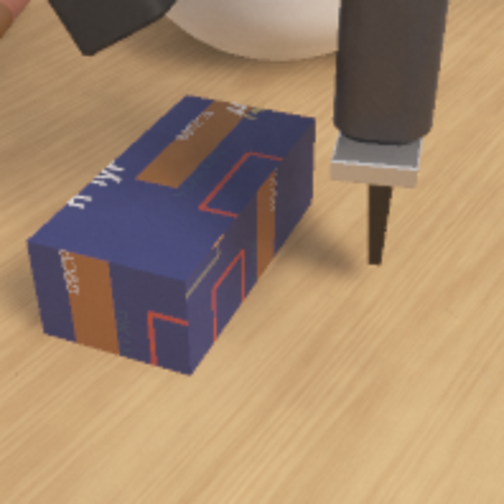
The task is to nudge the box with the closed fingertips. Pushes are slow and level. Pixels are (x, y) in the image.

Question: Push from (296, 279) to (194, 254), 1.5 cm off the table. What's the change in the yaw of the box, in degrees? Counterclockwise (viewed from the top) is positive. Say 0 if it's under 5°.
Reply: -7
